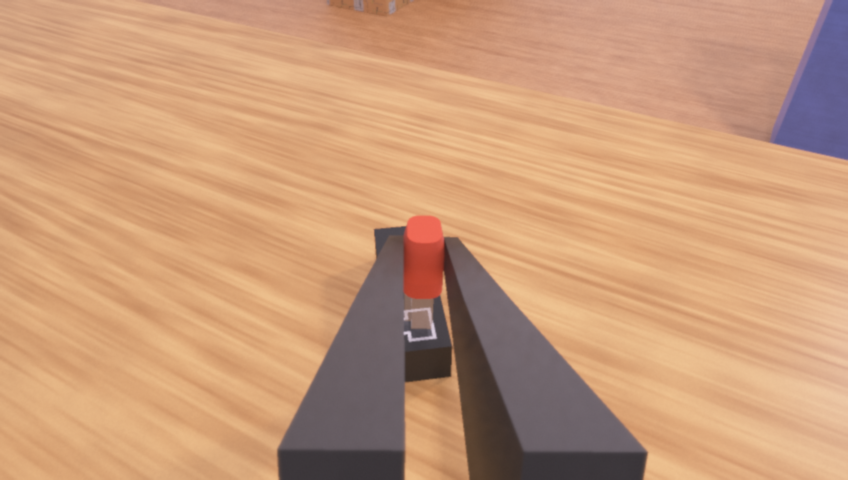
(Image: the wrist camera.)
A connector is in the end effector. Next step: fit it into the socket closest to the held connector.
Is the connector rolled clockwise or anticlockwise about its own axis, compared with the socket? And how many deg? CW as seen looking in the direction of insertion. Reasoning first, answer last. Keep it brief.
Across its tip, its midline runs from x=407, y=315 to x=434, y=316
Matched to the socket, that would run from x=407, y=317 to x=434, y=314
So it's rolled about 7° clockwise
So: clockwise, 7°
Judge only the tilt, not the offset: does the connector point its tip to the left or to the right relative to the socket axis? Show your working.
Tip at x=421, y=316
30 mm back along its center line: x=423, y=244
If it were straight, that would be at x=420, y=245
The difference has a component of 3.6 px to the right
At about 3.4 px/mm, that's 3.6 / 3.4 = 1.1 mm
Its tail end leans asin(1.1 / 30) = 2° that way, so its tip points to the left
So: left
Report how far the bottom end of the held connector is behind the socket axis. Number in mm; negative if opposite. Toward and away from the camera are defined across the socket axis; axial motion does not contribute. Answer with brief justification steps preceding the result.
Tip at x=421, y=316, socket at x=419, y=324
Gap along the axis ≈ 8.2 mm
Pushed straight in, it lands at x=421, y=332
Its miss has a component of 8.7 px toward the viewer
Scale that way ≈ 2.23 px/mm
Offset = 8.7 / 2.23 = 3.9 mm
So: -3.9
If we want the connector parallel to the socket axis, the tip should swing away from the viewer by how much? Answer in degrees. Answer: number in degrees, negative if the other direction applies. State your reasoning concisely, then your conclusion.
Tip at x=421, y=316
30 mm back along its center line: x=423, y=244
If it were straight, that would be at x=420, y=245
The difference has a component of 1.0 px away from the viewer
At about 2.2 px/mm, that's 1.0 / 2.2 = 0.5 mm
Its tail end leans asin(0.5 / 30) = 1° that way, so its tip points toward the viewer
So: 1
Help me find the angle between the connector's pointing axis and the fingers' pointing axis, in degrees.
69°
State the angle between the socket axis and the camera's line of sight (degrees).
42°
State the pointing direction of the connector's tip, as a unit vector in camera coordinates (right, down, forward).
[-0.03, 0.78, 0.63]
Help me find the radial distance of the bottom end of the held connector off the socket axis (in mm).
3.9 mm
